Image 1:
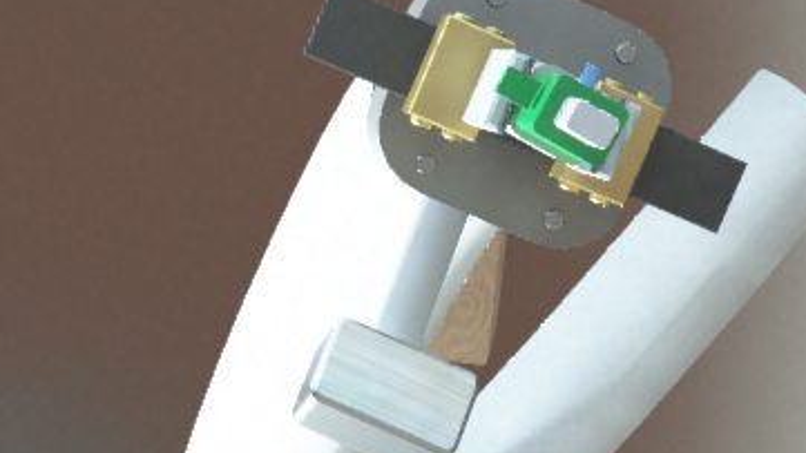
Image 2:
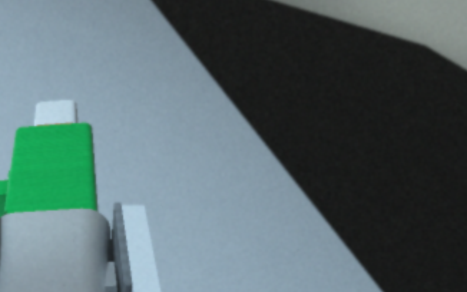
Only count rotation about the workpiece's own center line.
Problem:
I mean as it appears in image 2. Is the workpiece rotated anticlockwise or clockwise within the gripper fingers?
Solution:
anticlockwise
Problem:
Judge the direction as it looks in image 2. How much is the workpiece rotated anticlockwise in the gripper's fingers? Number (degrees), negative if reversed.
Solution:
5.9
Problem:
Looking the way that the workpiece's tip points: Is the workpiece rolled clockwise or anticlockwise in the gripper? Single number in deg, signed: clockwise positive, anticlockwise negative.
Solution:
-5.9
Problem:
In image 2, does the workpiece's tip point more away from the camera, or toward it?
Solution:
away
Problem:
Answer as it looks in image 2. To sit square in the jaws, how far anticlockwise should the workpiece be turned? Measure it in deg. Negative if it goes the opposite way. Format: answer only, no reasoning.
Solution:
-5.9
